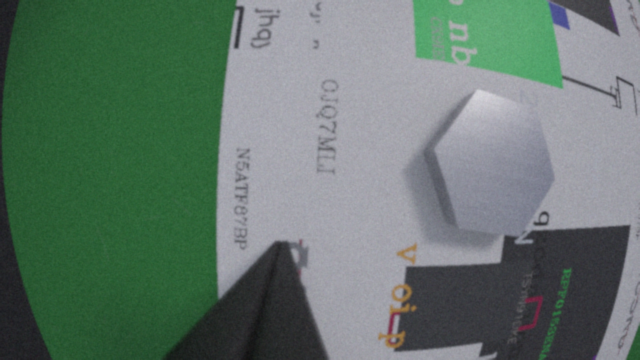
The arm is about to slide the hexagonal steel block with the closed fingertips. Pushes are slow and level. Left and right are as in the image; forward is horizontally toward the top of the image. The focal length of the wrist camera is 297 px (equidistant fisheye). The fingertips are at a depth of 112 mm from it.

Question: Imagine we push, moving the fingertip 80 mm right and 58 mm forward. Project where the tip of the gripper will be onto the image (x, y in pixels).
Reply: (477, 103)

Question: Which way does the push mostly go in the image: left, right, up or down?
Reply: right

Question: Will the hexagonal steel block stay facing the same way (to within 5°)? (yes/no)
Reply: no
